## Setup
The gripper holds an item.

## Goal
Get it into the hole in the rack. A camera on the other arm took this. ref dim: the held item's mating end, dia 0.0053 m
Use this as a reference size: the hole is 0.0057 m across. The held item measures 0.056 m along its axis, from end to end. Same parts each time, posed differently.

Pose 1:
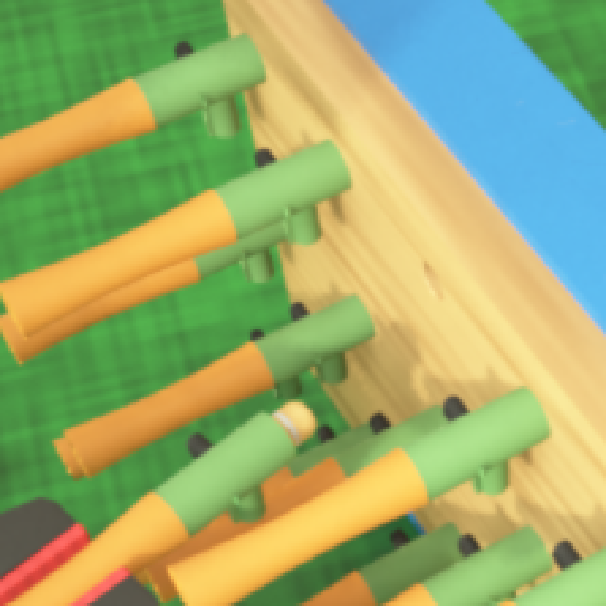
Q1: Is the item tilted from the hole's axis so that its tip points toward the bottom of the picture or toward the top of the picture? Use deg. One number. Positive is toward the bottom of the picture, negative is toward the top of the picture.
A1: -10

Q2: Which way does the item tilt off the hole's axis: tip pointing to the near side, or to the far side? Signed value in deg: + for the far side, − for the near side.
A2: +9

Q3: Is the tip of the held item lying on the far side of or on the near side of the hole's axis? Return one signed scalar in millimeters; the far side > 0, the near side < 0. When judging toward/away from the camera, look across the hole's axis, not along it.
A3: +3.6

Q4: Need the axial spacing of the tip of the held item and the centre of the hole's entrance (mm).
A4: 23.6 mm

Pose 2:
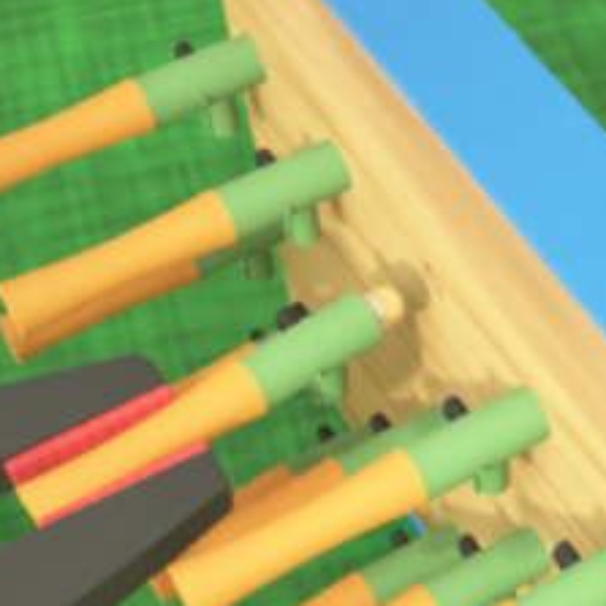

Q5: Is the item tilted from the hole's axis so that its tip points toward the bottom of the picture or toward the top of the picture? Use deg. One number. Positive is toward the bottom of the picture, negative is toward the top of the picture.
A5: -5

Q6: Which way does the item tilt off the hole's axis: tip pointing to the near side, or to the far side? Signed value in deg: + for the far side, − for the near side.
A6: +4

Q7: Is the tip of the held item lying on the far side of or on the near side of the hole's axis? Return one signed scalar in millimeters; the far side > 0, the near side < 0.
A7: 0.0

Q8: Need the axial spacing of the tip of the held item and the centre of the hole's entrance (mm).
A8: 5.9 mm

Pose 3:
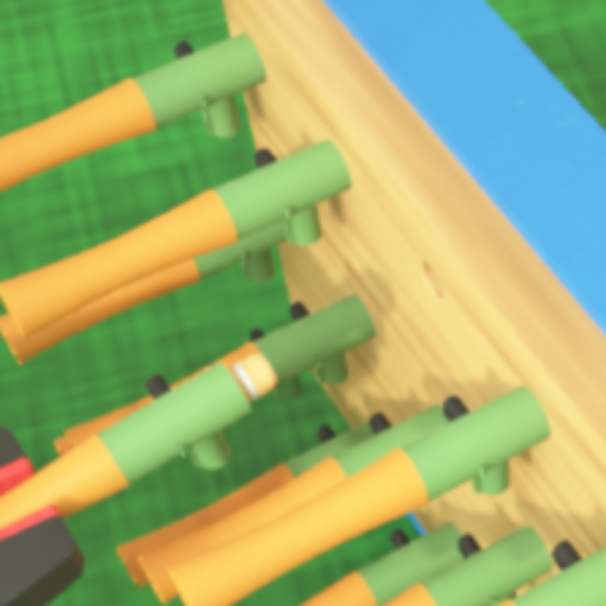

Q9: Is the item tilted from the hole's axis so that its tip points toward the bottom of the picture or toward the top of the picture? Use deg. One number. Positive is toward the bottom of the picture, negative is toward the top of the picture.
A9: -5

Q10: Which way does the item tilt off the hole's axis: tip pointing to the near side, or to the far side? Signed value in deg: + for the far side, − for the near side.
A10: -5

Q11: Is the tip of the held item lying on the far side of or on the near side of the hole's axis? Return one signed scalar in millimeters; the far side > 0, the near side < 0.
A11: +1.0

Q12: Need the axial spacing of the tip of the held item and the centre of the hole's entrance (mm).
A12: 25.6 mm

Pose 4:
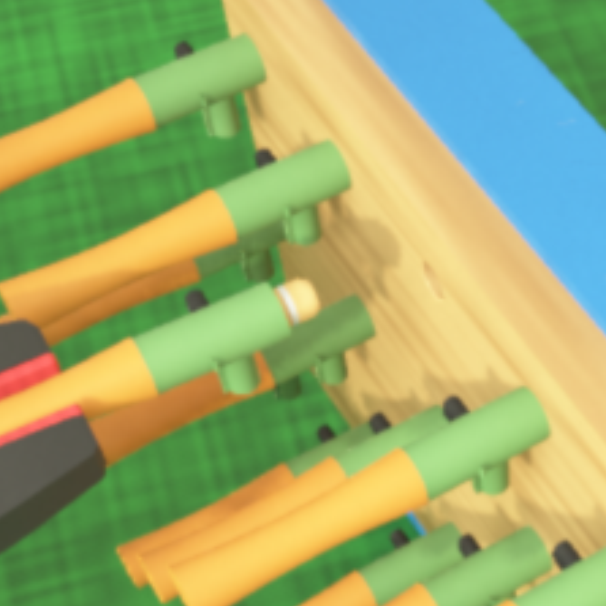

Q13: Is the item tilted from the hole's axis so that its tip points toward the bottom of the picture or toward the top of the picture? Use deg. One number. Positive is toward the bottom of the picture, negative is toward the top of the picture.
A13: +2

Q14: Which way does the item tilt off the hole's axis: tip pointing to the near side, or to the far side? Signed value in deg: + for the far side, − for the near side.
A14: -2

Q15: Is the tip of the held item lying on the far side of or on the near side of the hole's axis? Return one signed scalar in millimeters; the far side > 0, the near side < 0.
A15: -5.5

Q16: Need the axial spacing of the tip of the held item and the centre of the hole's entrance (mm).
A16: 17.2 mm

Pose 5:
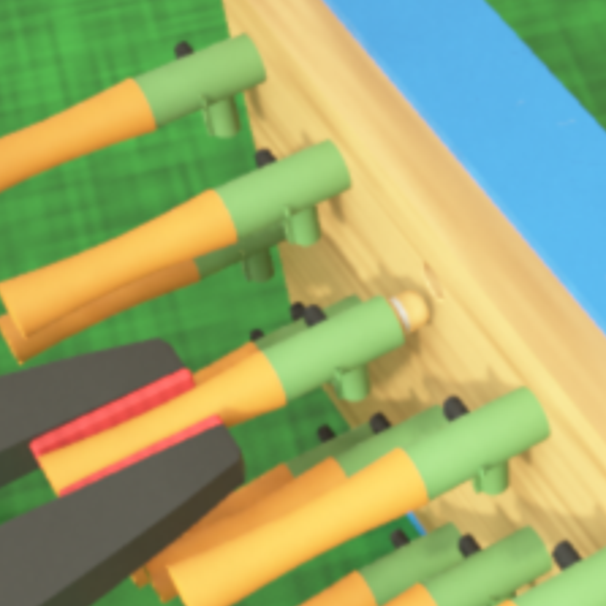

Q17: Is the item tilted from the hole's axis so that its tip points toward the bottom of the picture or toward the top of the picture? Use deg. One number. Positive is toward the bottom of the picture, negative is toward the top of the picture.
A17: 0

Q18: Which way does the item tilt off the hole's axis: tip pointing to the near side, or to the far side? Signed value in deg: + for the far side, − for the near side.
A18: 0

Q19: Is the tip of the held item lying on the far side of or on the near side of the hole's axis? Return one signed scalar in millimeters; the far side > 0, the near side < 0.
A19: +5.0

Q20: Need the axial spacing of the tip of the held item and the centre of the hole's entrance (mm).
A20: 1.5 mm

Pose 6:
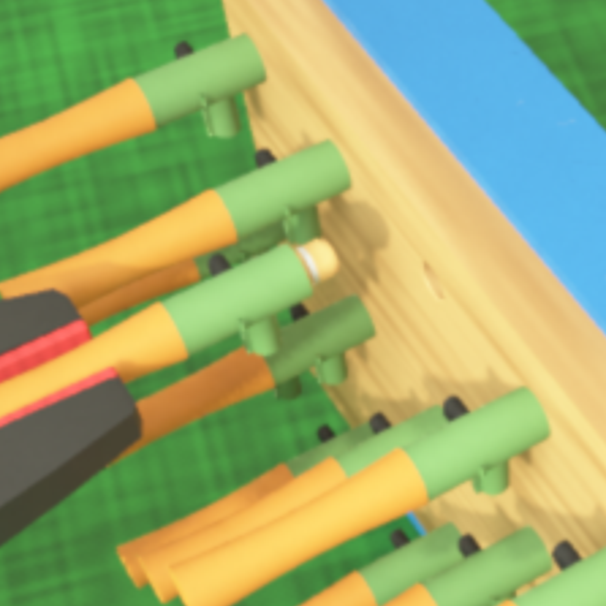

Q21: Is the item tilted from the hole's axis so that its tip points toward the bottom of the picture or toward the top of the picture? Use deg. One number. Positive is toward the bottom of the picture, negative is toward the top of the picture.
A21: 0

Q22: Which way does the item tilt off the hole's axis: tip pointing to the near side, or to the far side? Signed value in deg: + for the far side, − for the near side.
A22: -1

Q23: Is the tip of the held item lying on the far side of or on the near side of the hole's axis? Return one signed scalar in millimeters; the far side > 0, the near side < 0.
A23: +0.9

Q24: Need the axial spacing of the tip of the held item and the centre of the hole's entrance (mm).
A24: 11.0 mm

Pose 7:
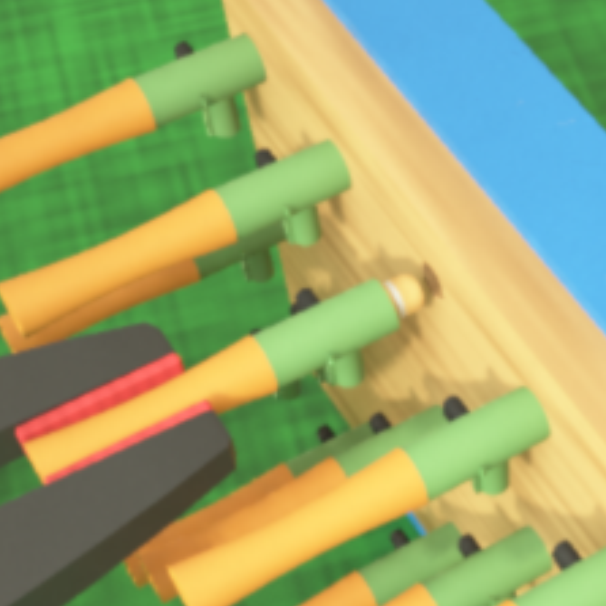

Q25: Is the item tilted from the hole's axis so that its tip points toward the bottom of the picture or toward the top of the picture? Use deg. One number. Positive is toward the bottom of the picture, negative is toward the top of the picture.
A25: 0

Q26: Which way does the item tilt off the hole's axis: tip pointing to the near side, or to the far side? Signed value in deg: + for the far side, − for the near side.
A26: 0

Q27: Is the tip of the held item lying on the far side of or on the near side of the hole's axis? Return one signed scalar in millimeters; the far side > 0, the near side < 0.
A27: 0.0

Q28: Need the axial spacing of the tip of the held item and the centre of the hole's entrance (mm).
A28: 2.5 mm

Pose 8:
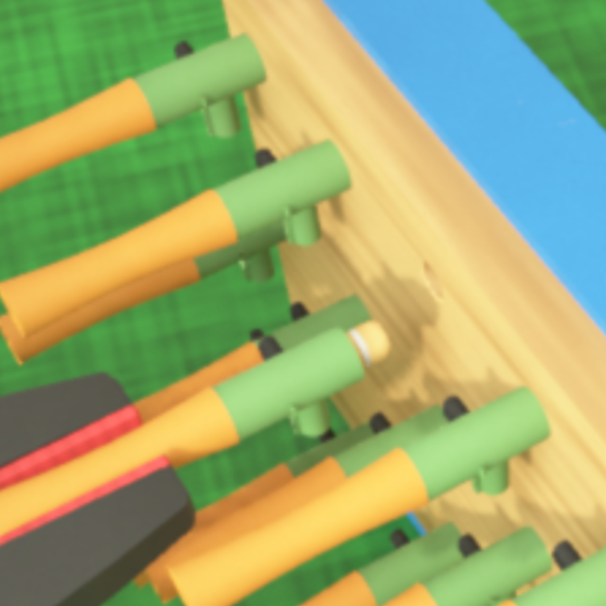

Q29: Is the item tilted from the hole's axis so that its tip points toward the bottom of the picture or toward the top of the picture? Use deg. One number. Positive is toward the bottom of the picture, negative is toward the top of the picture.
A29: 0

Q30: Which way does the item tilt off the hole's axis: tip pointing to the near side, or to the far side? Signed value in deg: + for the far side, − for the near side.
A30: 0

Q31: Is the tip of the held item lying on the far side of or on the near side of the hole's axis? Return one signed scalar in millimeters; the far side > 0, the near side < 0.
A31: -4.4

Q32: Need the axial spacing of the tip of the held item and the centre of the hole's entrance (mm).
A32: 11.0 mm
